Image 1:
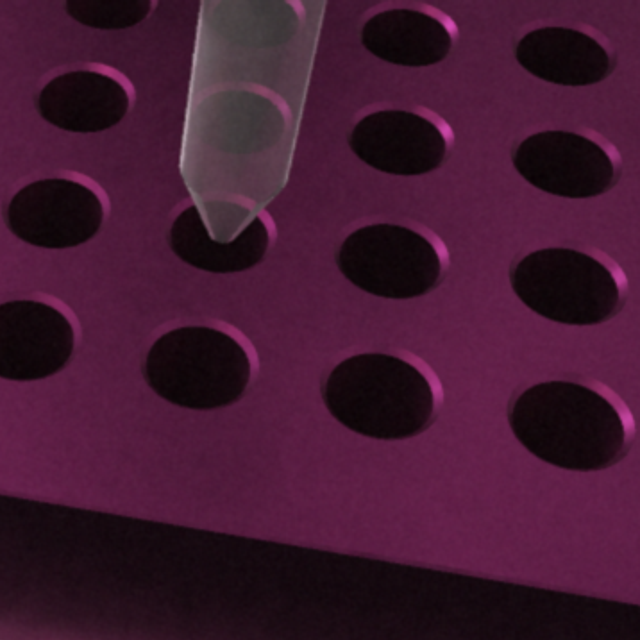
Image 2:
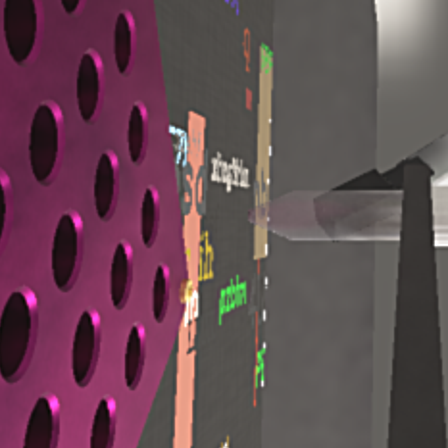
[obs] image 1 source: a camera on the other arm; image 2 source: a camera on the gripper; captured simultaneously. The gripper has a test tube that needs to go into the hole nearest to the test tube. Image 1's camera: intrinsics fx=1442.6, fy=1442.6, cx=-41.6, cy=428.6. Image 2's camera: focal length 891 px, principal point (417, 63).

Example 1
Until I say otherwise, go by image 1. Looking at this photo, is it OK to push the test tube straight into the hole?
Yes. It's lined up and straight, so guide it straight in.
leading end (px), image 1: (222, 233)
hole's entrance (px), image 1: (198, 362)
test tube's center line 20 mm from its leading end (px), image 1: (254, 51)
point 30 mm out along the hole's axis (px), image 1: (238, 132)
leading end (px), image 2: (249, 215)
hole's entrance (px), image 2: (150, 216)
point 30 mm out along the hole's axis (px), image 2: (313, 216)
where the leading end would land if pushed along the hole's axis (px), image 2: (150, 215)
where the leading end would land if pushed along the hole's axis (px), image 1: (200, 361)

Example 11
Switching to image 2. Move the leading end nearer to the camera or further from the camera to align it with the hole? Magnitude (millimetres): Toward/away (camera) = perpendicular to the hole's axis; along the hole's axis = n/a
further, 0.1 mm

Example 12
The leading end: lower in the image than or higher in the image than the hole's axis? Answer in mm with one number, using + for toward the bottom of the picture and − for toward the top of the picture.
-0.1
